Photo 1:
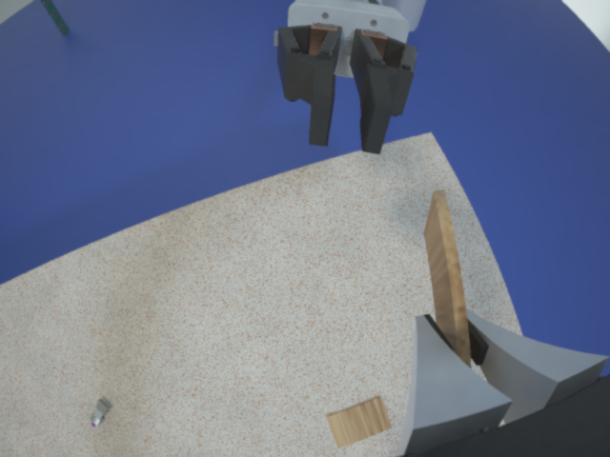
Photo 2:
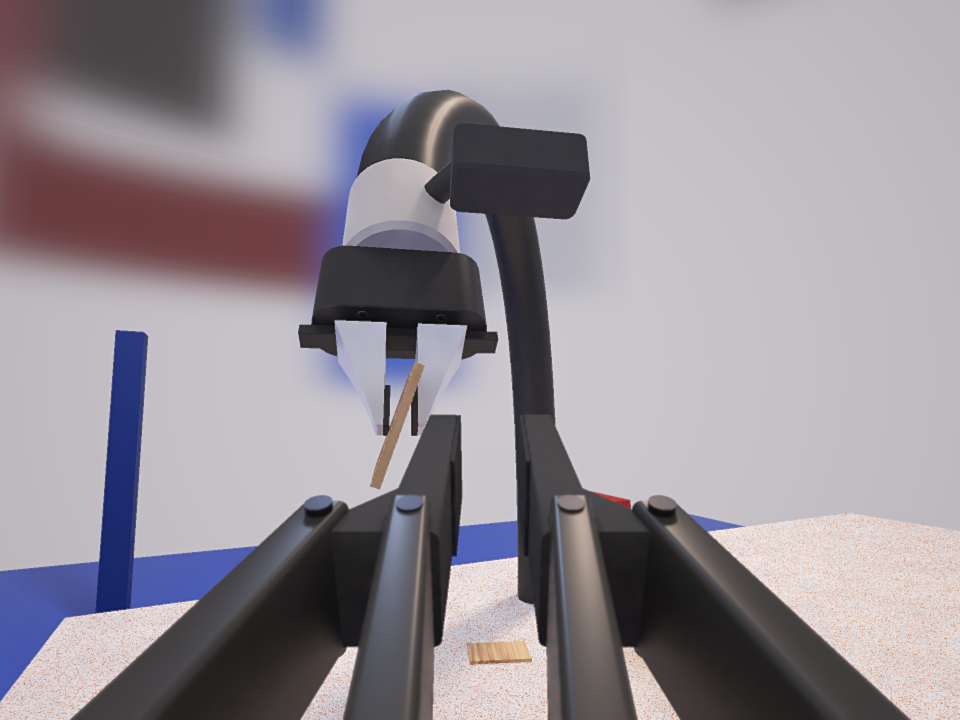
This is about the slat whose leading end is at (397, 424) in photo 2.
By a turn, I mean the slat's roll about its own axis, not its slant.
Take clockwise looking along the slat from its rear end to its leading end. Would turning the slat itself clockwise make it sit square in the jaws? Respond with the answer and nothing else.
yes

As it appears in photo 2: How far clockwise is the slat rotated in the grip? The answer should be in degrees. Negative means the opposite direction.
+18.6
